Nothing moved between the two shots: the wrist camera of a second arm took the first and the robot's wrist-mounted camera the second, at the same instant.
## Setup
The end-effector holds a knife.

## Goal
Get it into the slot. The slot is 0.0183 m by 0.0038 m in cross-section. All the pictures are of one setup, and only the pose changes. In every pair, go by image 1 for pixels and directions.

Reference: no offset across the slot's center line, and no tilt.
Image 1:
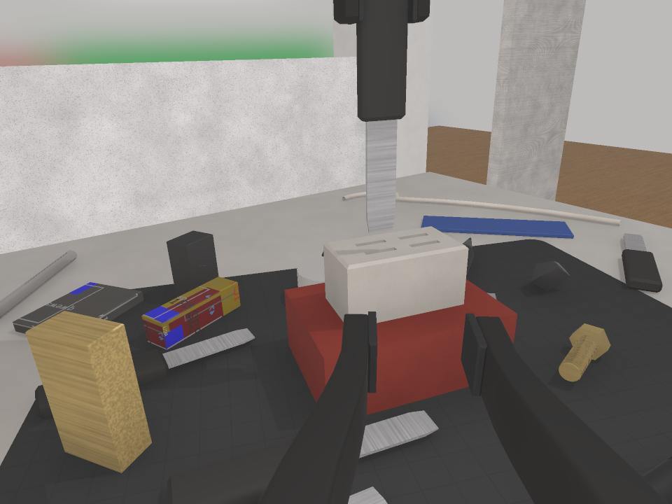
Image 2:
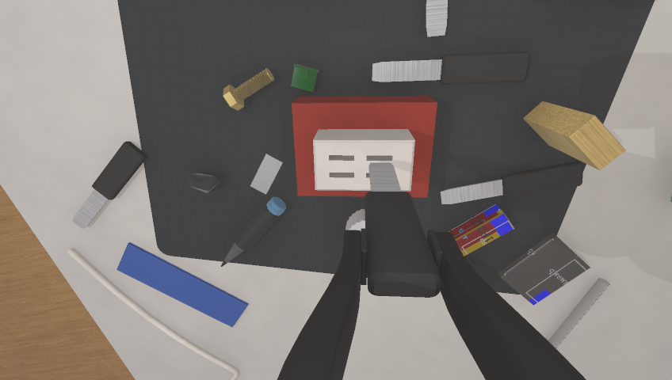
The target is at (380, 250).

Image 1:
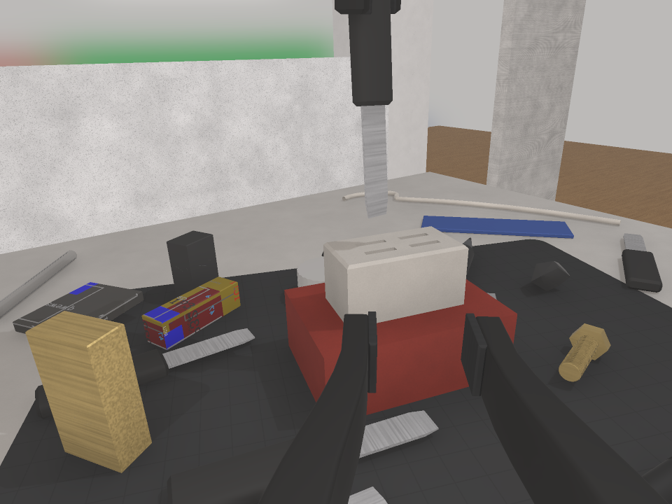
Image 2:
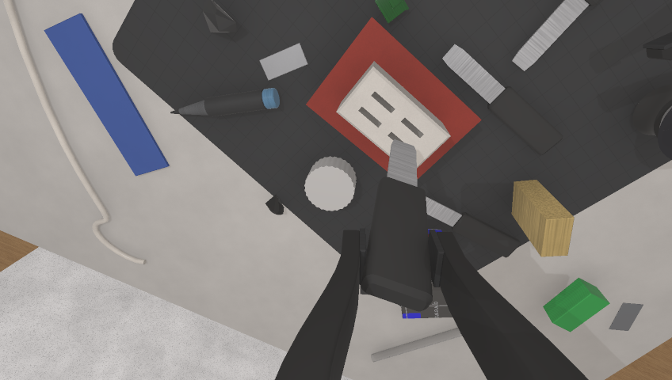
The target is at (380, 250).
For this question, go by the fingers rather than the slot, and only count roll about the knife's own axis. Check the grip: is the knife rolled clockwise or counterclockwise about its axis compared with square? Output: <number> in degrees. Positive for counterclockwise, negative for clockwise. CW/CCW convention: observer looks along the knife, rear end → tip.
-16.8

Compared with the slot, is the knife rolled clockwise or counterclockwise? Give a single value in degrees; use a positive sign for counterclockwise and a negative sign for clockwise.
22.5

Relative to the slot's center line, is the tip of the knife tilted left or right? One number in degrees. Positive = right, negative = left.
2.4

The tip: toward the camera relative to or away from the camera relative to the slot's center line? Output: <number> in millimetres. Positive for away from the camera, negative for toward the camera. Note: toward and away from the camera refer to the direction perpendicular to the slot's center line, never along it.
8.1

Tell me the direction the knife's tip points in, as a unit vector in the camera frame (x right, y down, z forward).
[0.06, 0.96, 0.28]

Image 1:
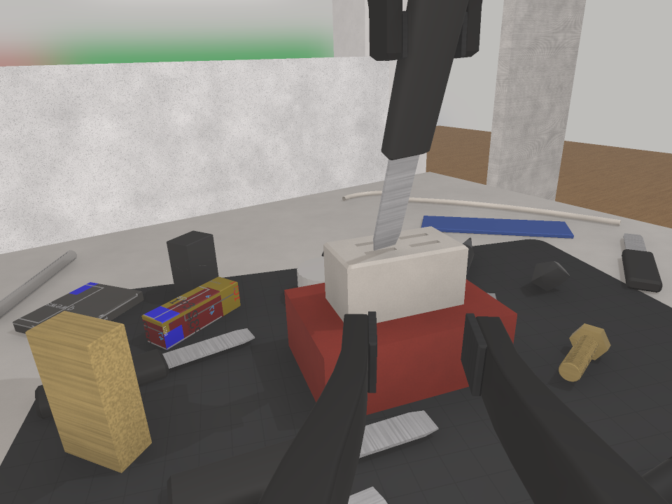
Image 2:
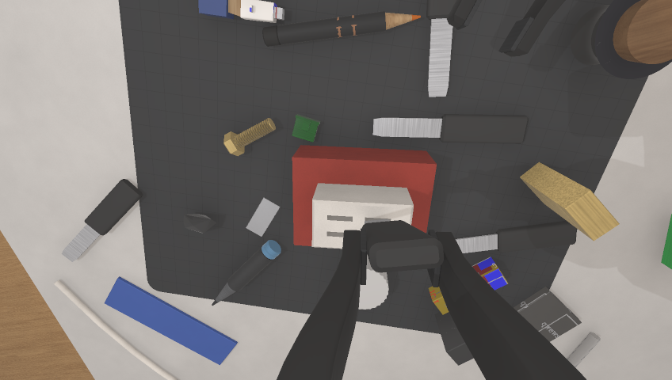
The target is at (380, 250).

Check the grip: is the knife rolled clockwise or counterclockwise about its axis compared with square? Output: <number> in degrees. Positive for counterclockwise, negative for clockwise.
5.9

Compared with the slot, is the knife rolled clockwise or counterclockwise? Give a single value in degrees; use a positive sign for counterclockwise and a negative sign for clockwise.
8.2

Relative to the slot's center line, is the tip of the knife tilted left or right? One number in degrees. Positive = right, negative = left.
-8.7

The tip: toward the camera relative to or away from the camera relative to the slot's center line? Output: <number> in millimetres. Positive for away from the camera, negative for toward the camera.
-0.1

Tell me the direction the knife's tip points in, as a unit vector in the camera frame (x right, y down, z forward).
[-0.09, 0.73, 0.68]

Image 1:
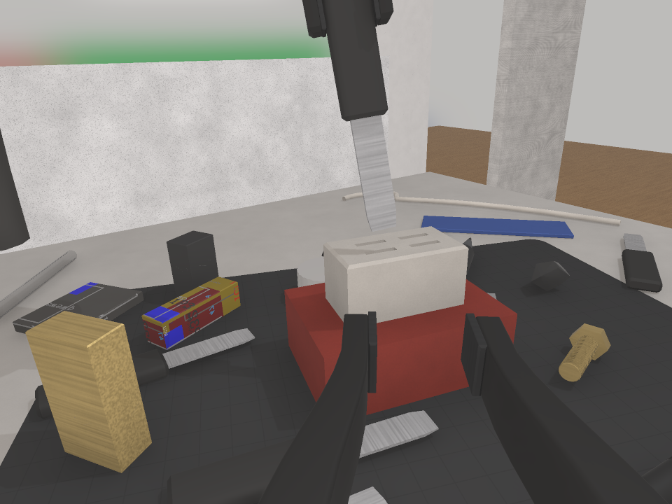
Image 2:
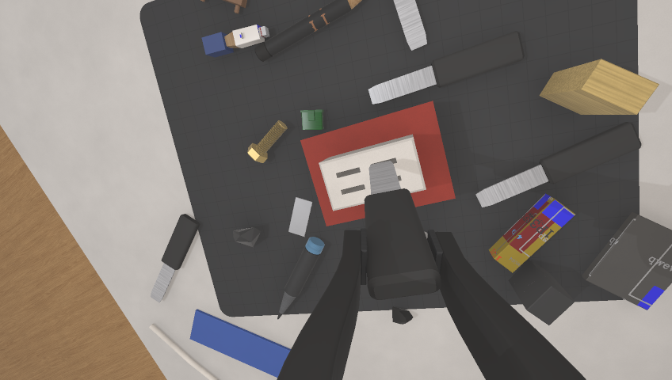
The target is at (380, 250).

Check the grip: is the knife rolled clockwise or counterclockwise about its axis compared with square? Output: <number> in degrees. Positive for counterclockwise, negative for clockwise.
12.5

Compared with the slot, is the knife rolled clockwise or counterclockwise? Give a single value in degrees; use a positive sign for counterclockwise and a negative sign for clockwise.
-4.6

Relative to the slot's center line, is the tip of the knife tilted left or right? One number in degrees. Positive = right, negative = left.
9.7

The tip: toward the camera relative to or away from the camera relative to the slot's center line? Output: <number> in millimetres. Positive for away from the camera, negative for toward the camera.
-1.8

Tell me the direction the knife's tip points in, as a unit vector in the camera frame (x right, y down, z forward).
[0.18, 0.96, 0.21]
